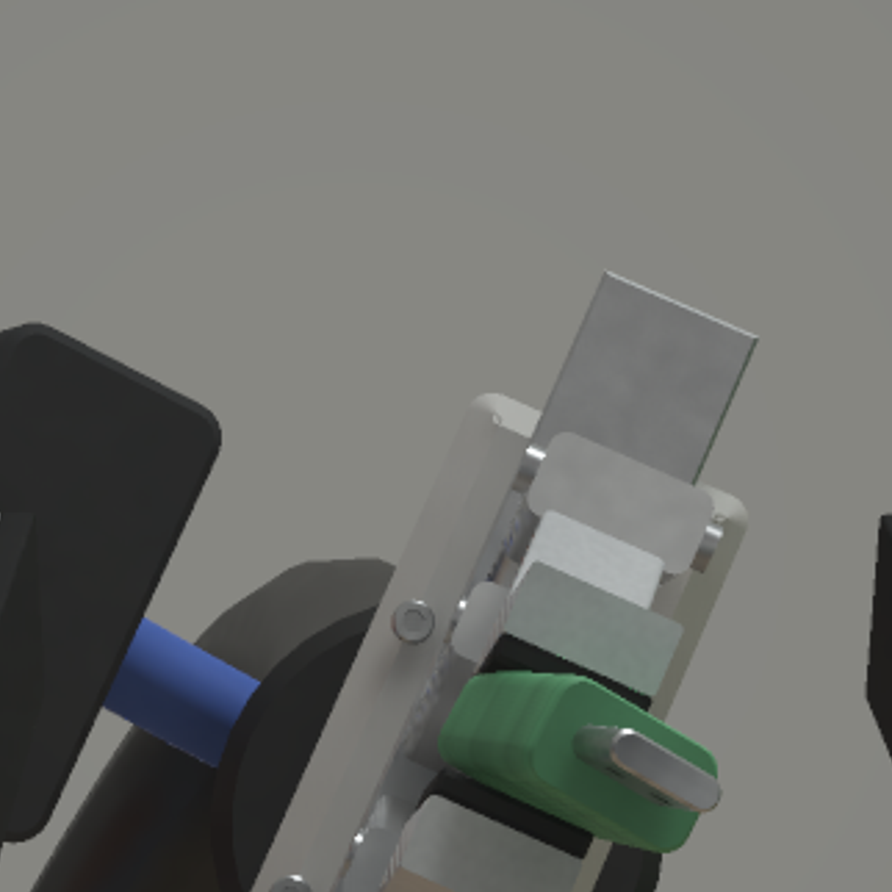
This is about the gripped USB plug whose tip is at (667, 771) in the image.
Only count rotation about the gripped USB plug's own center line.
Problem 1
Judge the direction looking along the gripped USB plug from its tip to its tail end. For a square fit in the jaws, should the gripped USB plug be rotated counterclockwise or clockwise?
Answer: Counterclockwise

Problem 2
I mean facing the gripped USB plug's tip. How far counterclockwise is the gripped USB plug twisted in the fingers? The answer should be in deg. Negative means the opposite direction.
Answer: -4

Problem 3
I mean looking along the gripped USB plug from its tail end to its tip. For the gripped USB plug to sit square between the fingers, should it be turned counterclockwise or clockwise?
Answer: Clockwise
